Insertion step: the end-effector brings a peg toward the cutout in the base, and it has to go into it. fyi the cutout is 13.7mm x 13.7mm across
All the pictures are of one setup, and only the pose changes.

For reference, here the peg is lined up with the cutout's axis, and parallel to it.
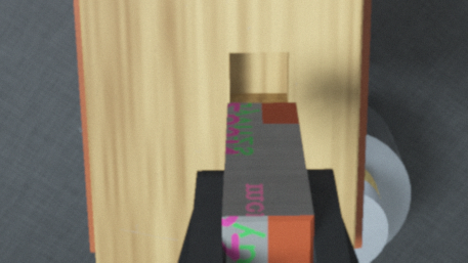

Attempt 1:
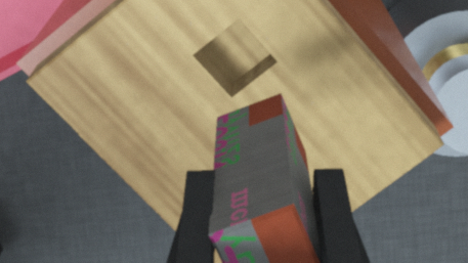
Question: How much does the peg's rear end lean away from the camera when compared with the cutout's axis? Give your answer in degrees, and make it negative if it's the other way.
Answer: 0

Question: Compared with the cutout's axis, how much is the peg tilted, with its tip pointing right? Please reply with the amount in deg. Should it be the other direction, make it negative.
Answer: 0
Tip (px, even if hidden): [261, 132]
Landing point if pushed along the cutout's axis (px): [259, 82]
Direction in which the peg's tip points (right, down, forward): [-0.02, -0.25, 0.97]
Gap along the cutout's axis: 24 mm

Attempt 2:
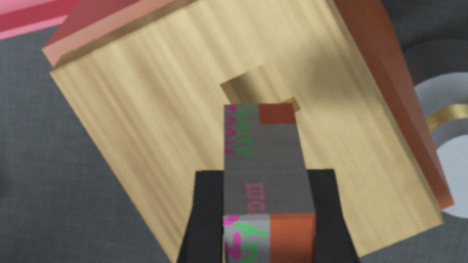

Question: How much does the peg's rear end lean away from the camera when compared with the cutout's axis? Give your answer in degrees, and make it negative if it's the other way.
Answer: -3

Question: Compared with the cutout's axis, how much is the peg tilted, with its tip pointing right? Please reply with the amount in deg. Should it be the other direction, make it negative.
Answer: -5
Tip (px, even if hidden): [258, 133]
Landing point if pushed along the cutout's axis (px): [261, 86]
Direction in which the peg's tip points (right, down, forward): [-0.05, -0.24, 0.97]
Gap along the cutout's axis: 21 mm

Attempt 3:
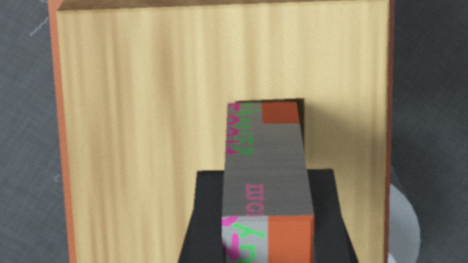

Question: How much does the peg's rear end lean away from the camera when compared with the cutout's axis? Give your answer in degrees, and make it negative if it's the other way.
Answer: 1

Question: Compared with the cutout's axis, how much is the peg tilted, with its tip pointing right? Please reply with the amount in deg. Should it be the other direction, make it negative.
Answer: 3
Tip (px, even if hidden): [261, 132]
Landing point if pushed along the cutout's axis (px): [261, 130]
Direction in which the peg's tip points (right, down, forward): [-0.02, -0.25, 0.97]
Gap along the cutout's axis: 1 mm
